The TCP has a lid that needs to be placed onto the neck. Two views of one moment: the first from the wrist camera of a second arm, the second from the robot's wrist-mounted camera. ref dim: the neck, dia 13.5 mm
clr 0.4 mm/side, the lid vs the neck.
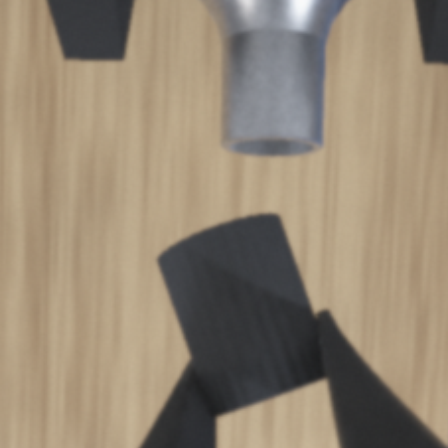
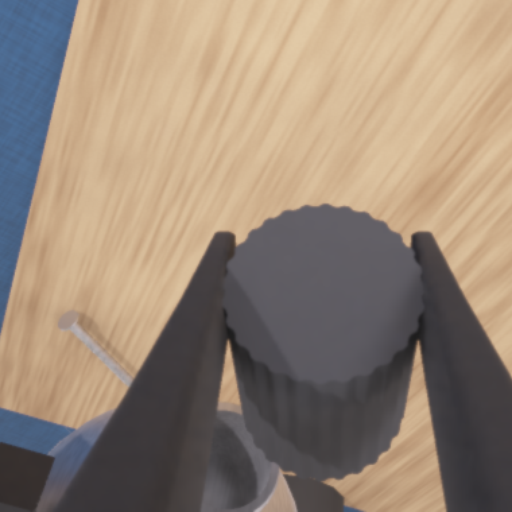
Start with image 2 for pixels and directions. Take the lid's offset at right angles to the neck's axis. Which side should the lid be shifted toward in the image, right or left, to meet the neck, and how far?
Left, 7.5 mm
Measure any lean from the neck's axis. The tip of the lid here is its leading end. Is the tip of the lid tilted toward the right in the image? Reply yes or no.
yes
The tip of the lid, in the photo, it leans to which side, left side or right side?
right
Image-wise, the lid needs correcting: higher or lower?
Lower
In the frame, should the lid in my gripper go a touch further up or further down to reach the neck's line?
down
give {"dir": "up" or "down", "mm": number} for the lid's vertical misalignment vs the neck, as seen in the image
{"dir": "up", "mm": 3.5}
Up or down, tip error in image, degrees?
Up 3°
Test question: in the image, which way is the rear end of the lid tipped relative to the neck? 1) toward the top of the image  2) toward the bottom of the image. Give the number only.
2
